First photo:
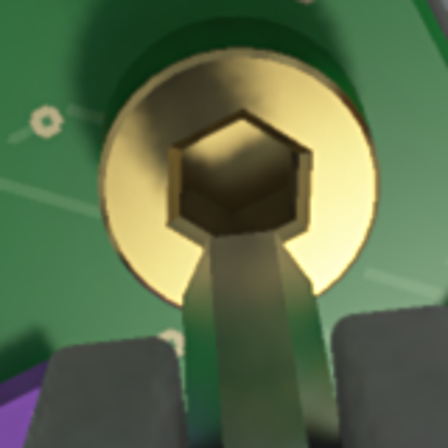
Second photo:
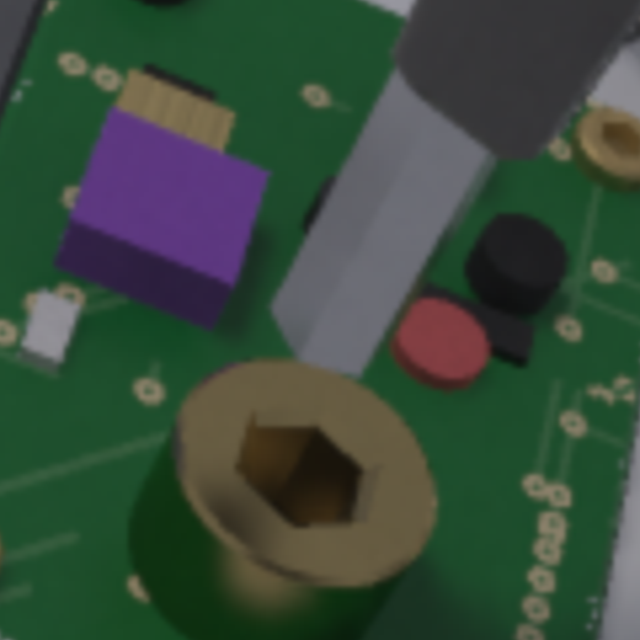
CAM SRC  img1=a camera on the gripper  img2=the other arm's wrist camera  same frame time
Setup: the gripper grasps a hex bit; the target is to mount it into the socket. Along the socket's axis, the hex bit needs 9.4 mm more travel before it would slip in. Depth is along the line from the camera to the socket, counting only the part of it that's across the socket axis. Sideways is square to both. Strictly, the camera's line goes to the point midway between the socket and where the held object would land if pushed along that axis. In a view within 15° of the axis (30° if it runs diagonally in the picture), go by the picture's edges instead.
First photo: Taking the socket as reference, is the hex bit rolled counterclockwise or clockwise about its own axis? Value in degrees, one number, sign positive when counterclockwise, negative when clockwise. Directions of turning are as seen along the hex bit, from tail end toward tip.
-21

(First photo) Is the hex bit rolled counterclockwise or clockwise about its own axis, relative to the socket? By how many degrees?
clockwise, 21°

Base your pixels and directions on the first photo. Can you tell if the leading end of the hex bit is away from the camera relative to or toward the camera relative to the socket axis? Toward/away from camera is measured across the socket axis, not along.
away

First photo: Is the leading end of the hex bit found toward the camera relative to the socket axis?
no
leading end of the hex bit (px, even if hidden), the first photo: (247, 287)
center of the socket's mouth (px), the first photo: (239, 188)
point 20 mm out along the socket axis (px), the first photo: (252, 294)
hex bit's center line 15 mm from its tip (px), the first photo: (257, 378)
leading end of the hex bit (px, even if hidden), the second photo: (328, 330)
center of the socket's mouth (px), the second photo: (309, 466)
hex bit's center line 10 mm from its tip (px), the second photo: (394, 211)
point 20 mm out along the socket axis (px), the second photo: (439, 239)
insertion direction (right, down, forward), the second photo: [-0.36, 0.49, 0.79]
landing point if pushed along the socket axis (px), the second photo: (271, 433)
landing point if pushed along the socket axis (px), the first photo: (241, 237)
